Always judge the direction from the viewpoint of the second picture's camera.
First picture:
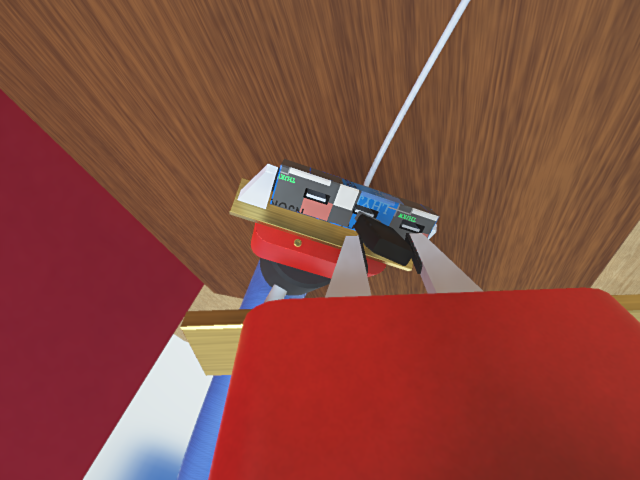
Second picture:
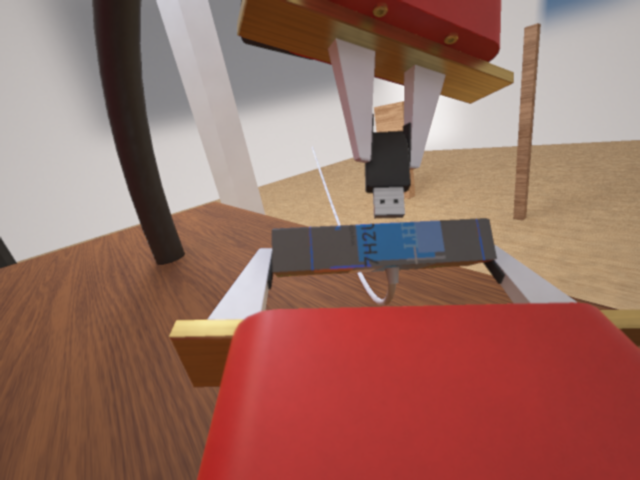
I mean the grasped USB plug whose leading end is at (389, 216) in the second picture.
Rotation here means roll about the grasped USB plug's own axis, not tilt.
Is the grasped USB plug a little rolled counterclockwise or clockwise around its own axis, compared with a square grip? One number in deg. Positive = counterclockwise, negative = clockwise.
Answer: 29
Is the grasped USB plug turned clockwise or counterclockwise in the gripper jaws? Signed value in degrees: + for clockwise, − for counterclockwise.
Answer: -29
